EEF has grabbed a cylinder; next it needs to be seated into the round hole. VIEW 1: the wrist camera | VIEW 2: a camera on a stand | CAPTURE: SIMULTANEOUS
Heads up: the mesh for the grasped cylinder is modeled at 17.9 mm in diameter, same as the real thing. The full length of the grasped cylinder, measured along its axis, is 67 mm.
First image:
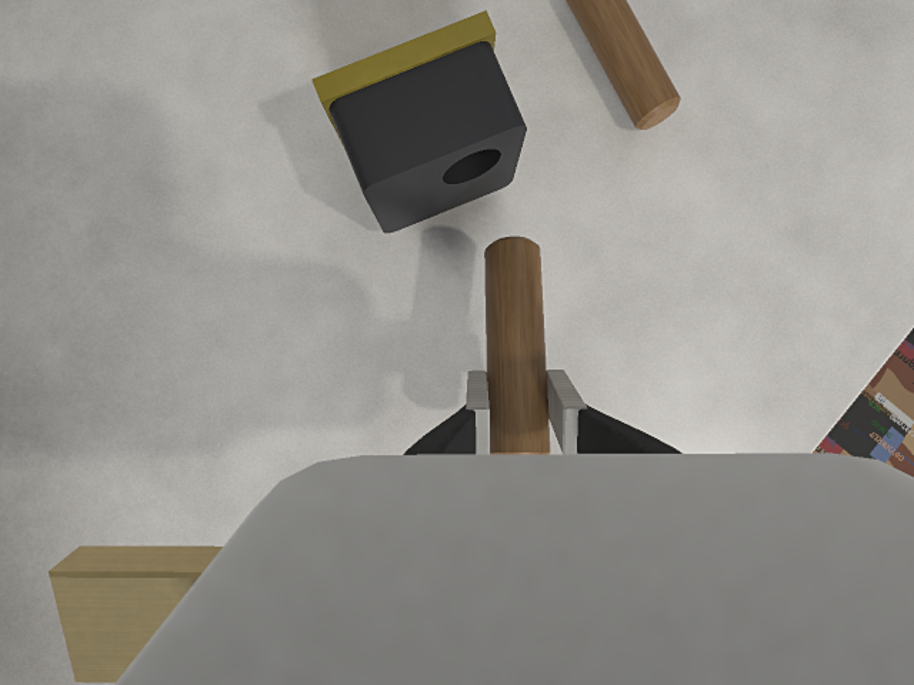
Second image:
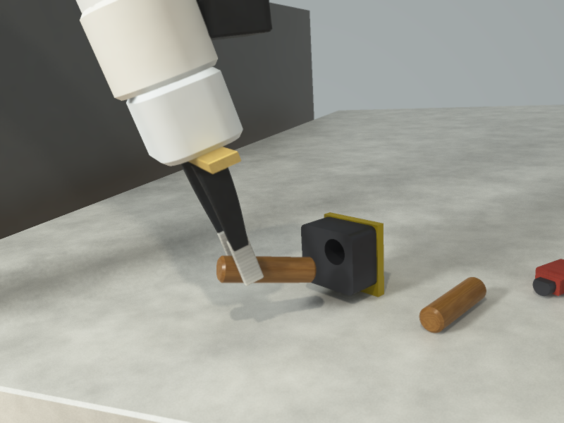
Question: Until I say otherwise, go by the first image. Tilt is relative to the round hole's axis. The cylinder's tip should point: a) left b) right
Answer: a
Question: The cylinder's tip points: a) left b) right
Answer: b
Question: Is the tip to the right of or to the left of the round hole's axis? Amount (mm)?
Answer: right, 2 mm
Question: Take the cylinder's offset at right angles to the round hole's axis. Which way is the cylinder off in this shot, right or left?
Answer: It's off to the right.
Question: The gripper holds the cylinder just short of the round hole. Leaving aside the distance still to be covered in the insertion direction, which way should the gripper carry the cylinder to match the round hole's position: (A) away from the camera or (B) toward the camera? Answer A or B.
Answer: B
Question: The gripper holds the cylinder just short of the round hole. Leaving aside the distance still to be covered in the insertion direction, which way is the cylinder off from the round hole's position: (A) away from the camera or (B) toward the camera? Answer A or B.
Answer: A
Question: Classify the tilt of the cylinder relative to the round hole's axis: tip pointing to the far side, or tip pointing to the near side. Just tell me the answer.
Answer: far side
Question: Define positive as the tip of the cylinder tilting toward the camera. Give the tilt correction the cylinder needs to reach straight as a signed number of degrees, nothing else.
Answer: 16
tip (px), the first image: [512, 246]
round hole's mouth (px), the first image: [471, 167]
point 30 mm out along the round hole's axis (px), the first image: [508, 254]
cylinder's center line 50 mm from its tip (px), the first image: [517, 401]
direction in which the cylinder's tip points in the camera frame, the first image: [0.00, -0.97, 0.25]
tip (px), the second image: [311, 269]
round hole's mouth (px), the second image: [334, 252]
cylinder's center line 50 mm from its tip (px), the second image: [243, 269]
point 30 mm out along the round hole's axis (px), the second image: [305, 263]
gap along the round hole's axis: 27 mm
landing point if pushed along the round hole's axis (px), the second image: [337, 259]
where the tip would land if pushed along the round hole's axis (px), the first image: [480, 170]
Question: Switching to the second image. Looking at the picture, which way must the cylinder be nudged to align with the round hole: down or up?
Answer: Up
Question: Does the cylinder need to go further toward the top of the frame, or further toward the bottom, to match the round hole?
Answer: Further toward the top
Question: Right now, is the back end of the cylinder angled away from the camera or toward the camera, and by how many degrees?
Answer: Away from the camera, 15 degrees
